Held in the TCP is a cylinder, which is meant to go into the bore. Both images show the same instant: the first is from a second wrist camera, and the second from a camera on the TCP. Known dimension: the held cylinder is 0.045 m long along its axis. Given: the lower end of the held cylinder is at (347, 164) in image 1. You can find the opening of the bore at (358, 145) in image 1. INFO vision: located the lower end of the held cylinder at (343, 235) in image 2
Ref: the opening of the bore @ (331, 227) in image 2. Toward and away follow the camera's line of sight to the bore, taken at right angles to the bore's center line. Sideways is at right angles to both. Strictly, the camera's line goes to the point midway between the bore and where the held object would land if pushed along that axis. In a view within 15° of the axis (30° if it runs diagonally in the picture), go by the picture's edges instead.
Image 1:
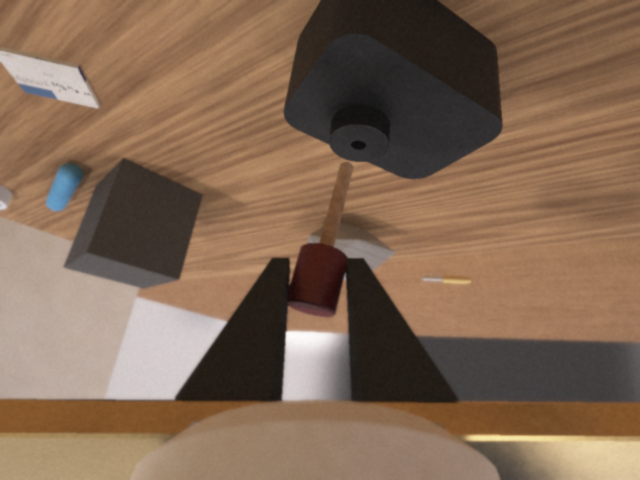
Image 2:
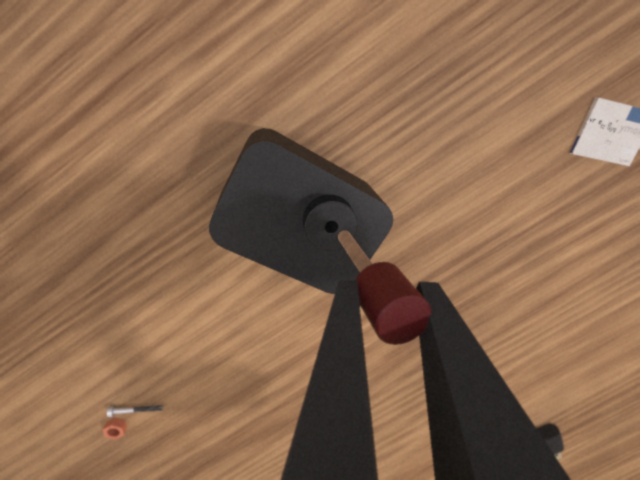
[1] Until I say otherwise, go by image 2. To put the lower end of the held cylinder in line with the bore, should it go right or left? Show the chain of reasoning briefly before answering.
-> Tip at (343, 235), bore at (331, 227)
Gap along the axis ≈ 7.4 mm
Pushed straight in, it lands at (339, 226)
Its miss has a component of 7.5 px right
Scale that way ≈ 2.91 px/mm
Offset = 7.5 / 2.91 = 2.6 mm
=> left
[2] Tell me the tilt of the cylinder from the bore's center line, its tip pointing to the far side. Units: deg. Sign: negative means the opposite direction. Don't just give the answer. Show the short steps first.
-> If it were straight, the cylinder would be seen about 26° from end-on
It's seen about 31° from end-on
Its rear end leans 31 - 26 = 5° to the far side, so its tip points to the near side
=> -5
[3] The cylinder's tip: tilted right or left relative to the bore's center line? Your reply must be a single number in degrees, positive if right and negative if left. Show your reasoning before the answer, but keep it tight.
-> Tip at (343, 235)
30 mm back along its center line: (378, 284)
If it were straight, that would be at (365, 283)
The difference has a component of 11.6 px right
At about 3.94 px/mm, that's 11.6 / 3.94 = 2.9 mm
Its rear end leans asin(2.9 / 30) = 6° that way, so its tip points left
=> -6
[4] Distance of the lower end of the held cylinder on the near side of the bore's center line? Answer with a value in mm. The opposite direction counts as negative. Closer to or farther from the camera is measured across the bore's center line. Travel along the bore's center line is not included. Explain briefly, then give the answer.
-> Image 2: tip at (343, 235), bore at (331, 227)
Image 1: tip at (347, 164), bore at (358, 145)
Let g be the gap along the axis, d the offset away from image 2's camera, and s the offset to the right in image 2
s ≈ 2.6 mm
In image 2 it looks 4.0 mm out along the axis: 0.42 g + 0.91 d - 0.02 s = 4.0
In image 1 it looks 5.9 mm out along the axis: 0.8 g - 0.56 d + 0.21 s = 5.9
Solving: g = 7.4 mm, d = 1.0 mm
=> -1.0
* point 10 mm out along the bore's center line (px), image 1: (355, 173)
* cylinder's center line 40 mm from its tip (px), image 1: (314, 289)
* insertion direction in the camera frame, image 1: [0.12, -0.92, 0.37]
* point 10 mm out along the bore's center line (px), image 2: (336, 239)
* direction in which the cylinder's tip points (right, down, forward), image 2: [-0.24, -0.43, 0.87]
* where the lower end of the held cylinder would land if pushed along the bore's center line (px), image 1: (349, 144)
